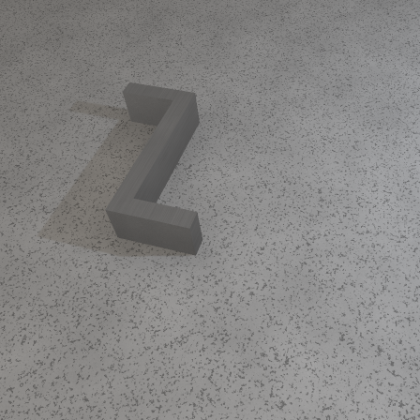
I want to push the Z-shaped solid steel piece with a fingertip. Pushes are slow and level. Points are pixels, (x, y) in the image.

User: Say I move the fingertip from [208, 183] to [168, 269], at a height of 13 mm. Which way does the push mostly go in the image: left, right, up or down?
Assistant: down

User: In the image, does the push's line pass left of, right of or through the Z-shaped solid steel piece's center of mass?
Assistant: Right of it

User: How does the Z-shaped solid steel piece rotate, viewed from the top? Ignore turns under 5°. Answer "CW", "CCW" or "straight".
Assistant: CW
